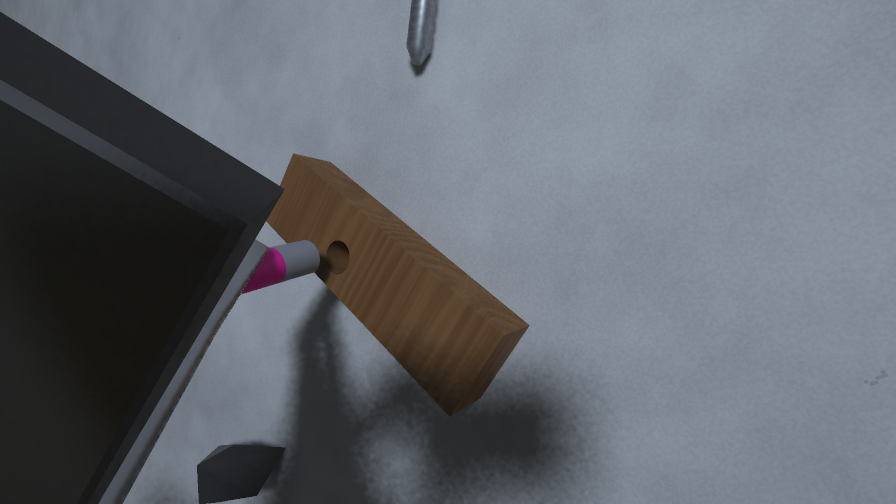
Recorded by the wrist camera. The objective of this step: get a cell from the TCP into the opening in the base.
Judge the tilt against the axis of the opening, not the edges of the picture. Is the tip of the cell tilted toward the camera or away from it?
away

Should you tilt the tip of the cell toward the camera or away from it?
toward

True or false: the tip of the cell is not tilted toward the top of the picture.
False

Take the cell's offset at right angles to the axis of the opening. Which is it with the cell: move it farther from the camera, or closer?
Move it closer to the camera, 2.5 mm.
